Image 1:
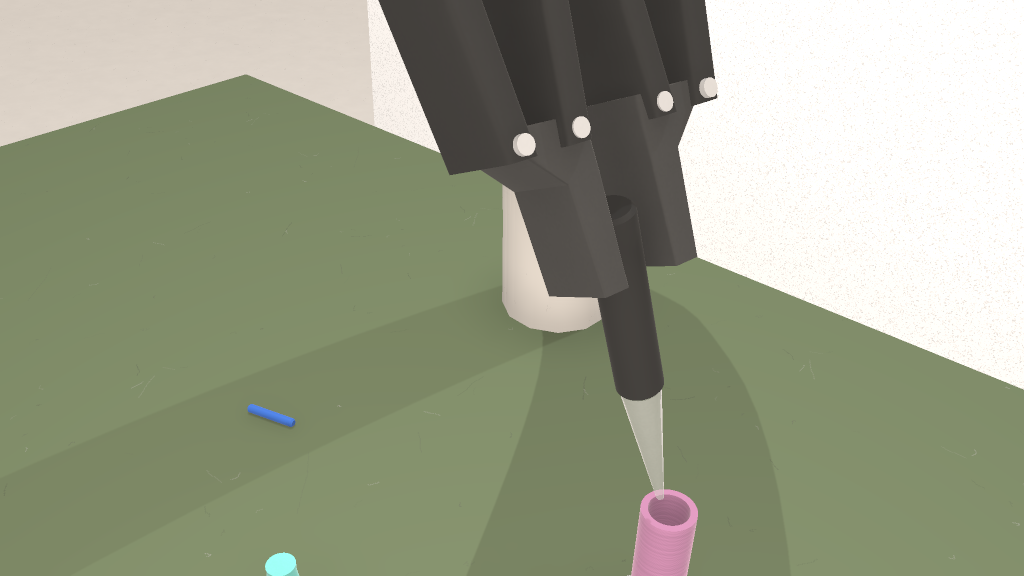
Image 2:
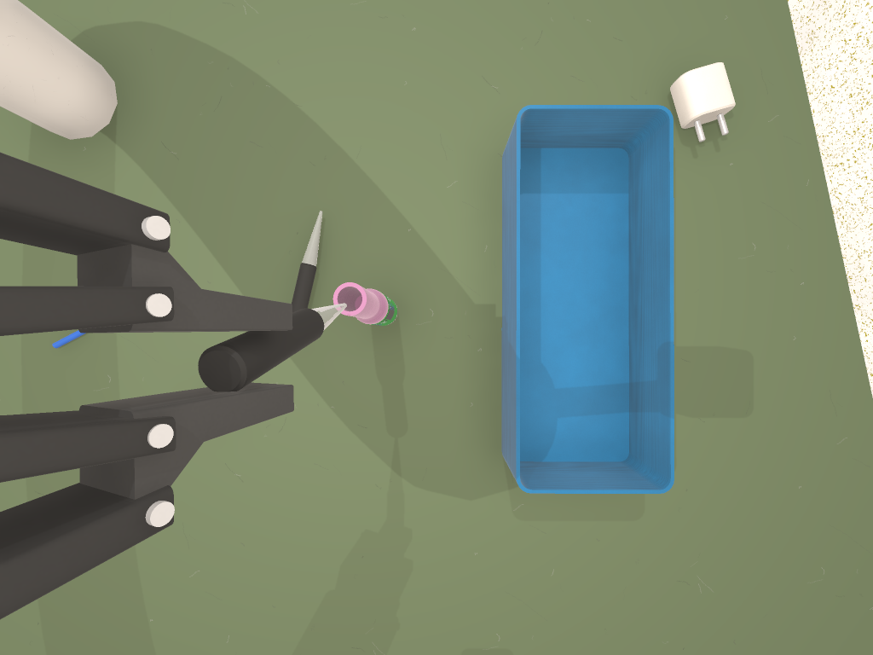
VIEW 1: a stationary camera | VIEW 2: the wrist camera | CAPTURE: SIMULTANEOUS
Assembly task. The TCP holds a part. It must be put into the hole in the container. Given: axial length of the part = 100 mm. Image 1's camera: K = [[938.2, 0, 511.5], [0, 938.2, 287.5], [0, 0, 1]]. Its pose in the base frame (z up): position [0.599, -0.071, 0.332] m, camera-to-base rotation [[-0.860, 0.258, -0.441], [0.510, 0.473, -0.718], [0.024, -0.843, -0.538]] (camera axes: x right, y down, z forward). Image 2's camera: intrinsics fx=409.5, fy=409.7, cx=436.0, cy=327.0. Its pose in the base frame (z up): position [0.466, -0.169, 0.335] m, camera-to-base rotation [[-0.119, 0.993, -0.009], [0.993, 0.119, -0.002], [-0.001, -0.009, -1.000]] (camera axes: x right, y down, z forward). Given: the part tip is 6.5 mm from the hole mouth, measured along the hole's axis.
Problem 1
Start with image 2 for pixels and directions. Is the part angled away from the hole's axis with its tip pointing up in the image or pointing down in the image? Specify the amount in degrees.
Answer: 13.0 degrees up
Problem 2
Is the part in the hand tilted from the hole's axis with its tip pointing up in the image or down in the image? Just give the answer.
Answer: up
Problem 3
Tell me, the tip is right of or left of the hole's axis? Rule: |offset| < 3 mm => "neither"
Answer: neither
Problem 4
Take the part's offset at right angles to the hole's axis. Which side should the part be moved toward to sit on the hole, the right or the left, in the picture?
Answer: right
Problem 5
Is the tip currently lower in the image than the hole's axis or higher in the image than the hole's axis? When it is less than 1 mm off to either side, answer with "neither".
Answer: lower
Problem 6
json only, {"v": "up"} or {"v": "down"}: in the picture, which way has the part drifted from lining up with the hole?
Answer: {"v": "down"}
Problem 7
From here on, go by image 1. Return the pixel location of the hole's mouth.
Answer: (669, 509)
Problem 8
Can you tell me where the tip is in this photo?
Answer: (660, 496)
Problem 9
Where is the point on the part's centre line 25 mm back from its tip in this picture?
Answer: (649, 436)
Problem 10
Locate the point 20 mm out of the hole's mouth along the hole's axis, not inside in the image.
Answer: (677, 459)
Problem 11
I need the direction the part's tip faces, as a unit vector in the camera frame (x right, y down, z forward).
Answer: [0.21, 0.79, 0.58]
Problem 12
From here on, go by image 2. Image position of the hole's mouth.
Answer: (349, 299)
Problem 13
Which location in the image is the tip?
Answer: (344, 305)
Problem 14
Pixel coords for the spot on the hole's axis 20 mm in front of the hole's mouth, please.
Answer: (340, 295)
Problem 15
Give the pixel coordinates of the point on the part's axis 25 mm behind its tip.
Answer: (326, 315)
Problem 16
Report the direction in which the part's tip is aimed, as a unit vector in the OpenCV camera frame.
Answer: [0.09, -0.22, 0.97]
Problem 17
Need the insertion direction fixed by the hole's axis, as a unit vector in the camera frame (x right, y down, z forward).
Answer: [0.00, 0.01, 1.00]
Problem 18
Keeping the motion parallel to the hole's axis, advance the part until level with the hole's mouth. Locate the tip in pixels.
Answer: (347, 306)
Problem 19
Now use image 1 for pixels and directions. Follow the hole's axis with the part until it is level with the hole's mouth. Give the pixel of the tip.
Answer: (657, 512)
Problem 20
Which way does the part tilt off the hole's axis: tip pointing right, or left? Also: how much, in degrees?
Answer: 12.1 degrees right
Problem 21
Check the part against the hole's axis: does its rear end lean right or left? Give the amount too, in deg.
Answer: 12.1 degrees left
